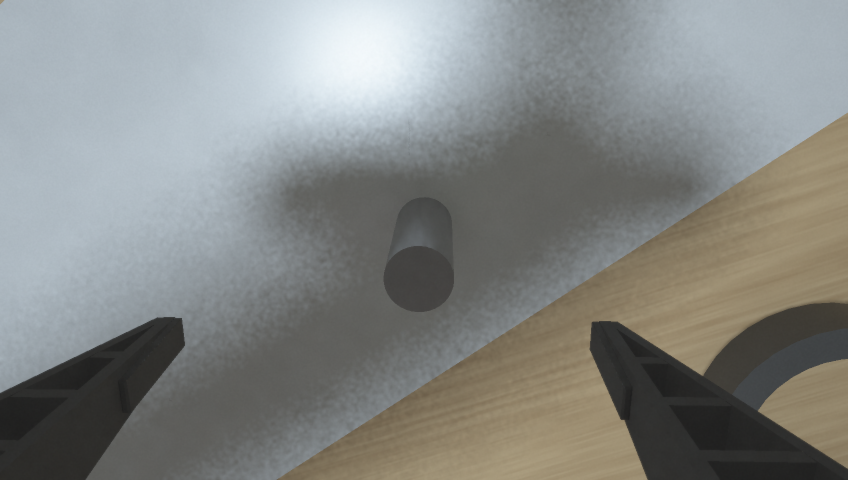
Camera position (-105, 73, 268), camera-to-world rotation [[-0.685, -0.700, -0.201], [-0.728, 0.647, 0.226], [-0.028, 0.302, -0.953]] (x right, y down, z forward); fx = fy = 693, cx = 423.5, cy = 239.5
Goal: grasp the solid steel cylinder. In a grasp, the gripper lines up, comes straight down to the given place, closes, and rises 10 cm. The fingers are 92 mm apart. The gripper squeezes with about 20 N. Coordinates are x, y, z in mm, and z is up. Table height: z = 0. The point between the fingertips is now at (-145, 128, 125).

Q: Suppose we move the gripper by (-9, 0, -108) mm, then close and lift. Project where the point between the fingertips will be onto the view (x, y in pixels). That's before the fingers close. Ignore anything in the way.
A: (424, 226)

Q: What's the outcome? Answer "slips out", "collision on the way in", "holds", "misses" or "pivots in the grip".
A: holds
